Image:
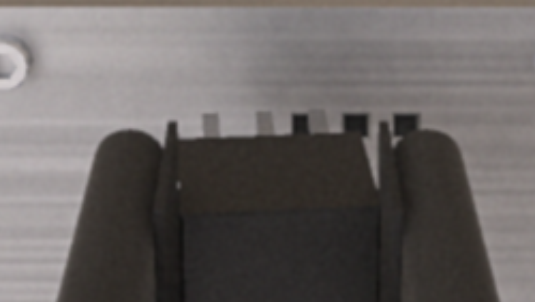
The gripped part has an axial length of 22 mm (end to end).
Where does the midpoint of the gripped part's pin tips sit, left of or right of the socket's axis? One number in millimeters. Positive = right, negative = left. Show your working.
Leading end at [263, 142], socket at [355, 149]
Gap along the axis ≈ 6.8 mm
Pushed straight in, it lands at [264, 110]
Its miss has a component of 89.4 px left
Scale that way ≈ 9.87 px/mm
Offset = 89.4 / 9.87 = 9.1 mm
Answer: -9.1
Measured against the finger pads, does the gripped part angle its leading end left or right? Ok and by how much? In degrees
4° left
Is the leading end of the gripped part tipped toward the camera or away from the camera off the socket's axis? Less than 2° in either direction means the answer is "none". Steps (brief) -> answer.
Leading end at [263, 142]
20 mm back along its center line: [279, 259]
If it were straight, that would be at [261, 260]
The difference has a component of 0.1 px toward the camera
At about 10.82 px/mm, that's 0.1 / 10.82 = 0.0 mm
Its back end leans asin(0.0 / 20) = 0° that way
Answer: none
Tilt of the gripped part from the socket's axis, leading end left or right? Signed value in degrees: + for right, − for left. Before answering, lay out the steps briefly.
Leading end at [263, 142]
20 mm back along its center line: [279, 259]
If it were straight, that would be at [261, 260]
The difference has a component of 18.4 px right
At about 12.15 px/mm, that's 18.4 / 12.15 = 1.5 mm
Its back end leans asin(1.5 / 20) = 4° that way, so its leading end points left
Answer: -4
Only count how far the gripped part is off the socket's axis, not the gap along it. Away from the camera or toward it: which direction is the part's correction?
Away from the camera.
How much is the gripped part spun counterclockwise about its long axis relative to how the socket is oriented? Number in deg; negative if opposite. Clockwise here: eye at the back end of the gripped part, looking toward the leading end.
0
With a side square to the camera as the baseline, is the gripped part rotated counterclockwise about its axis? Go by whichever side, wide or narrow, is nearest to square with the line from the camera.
no
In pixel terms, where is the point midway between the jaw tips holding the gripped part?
[278, 220]
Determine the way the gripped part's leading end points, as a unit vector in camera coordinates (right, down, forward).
[-0.08, -0.24, 0.97]
